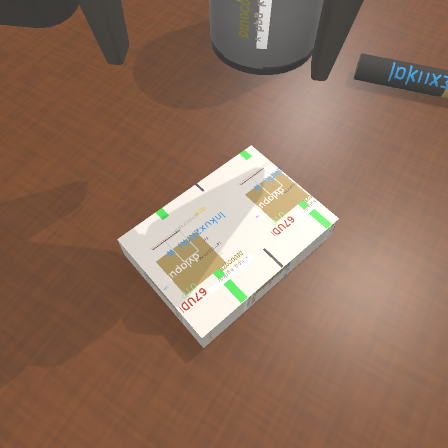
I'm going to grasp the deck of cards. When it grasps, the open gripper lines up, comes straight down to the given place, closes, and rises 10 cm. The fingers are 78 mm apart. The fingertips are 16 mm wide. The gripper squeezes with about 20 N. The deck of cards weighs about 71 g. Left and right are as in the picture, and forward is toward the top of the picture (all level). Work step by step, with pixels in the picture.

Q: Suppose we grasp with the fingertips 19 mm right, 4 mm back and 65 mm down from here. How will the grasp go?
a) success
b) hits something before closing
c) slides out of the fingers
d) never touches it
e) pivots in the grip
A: Open fingertips: (182, 159) and (323, 172)
Their height above the table: 5 mm
Way in: clear.
The fingers overlap it by 12 mm from their tips.
They meet a corner or a slope.
That's too steep for friction to hold.
Answer: c
